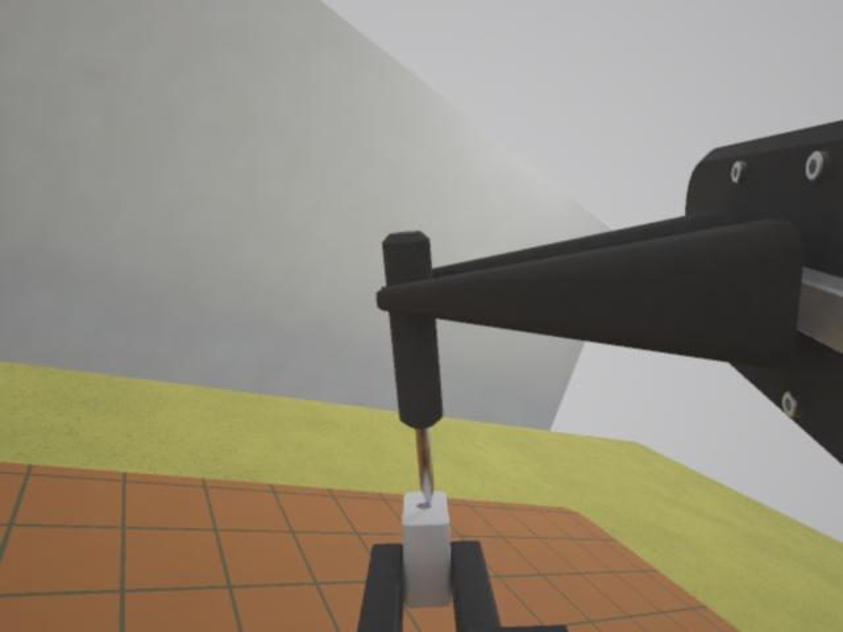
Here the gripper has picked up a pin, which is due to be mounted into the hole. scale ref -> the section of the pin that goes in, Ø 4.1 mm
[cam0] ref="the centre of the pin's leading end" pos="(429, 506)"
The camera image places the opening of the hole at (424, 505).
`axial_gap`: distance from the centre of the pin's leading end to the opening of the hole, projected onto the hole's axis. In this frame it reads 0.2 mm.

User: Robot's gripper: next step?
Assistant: Tilt the pin's back end 3° right and 13° to the far side, pivoting on its leading end. Move the pin 1.4 mm left and 1.3 mm to the far side. Then slide it straight in.
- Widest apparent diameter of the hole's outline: 16 px
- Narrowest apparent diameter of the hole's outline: 6 px
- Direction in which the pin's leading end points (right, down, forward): [0.08, 0.97, 0.24]
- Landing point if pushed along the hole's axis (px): (429, 507)
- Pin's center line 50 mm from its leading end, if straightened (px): (423, 329)
